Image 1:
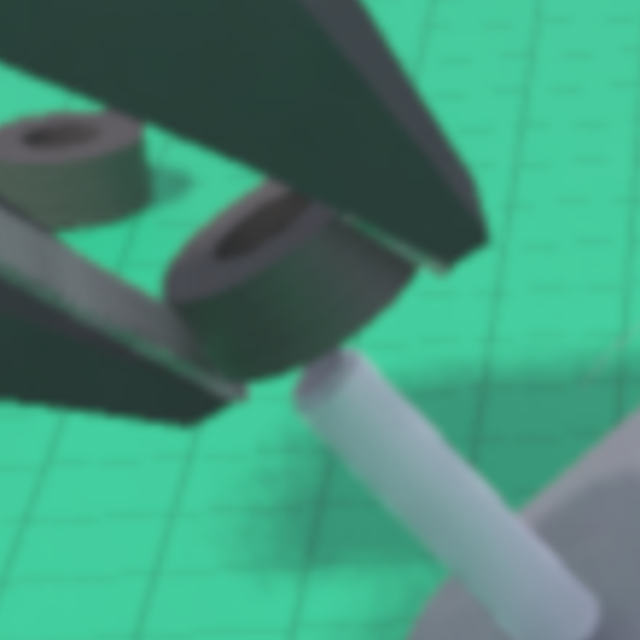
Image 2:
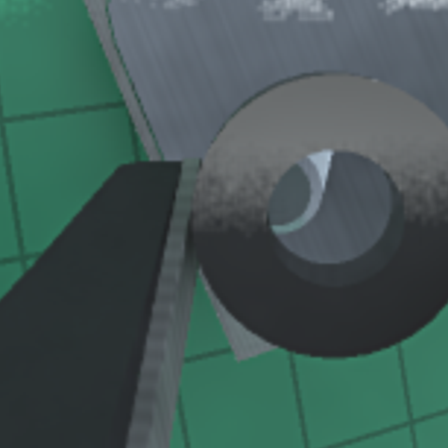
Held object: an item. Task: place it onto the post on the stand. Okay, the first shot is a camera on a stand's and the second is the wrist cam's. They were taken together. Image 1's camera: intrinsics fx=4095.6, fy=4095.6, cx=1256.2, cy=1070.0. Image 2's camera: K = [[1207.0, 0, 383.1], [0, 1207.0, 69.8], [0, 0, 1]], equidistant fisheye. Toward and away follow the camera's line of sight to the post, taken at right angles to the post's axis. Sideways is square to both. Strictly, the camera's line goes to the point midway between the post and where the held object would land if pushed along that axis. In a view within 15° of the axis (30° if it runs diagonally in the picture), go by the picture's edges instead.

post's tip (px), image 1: [318, 373]
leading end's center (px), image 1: [325, 310]
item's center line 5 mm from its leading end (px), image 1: [288, 259]
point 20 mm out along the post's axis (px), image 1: [142, 192]
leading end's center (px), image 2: [329, 202]
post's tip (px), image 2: [275, 191]
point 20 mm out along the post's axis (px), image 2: [246, 263]
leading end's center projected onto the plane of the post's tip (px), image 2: [331, 190]
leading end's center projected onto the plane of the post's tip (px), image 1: [359, 346]

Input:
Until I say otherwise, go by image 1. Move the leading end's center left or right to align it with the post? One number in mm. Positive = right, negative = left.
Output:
-3.9

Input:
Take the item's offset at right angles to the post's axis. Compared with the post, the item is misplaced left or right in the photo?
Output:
Right

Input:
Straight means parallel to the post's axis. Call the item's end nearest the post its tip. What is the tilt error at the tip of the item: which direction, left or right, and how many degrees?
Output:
Left, 8°

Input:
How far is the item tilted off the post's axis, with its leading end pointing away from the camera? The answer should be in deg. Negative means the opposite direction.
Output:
-2
